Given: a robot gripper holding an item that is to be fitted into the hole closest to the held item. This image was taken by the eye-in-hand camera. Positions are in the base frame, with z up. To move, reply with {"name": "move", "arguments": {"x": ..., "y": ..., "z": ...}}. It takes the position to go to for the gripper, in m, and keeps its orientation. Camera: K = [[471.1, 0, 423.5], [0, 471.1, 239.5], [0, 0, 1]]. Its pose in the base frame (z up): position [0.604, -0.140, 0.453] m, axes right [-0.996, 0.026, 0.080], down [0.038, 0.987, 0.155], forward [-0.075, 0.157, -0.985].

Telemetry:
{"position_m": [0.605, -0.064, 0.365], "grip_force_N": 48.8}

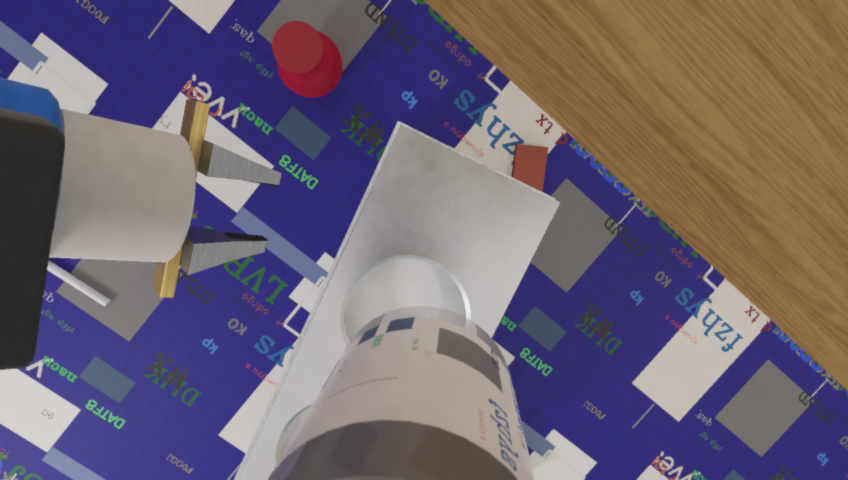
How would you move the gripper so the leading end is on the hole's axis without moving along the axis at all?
{"name": "move", "arguments": {"x": 0.608, "y": -0.063, "z": 0.365}}
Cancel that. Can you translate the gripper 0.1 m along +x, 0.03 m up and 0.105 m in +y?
{"name": "move", "arguments": {"x": 0.705, "y": 0.041, "z": 0.395}}
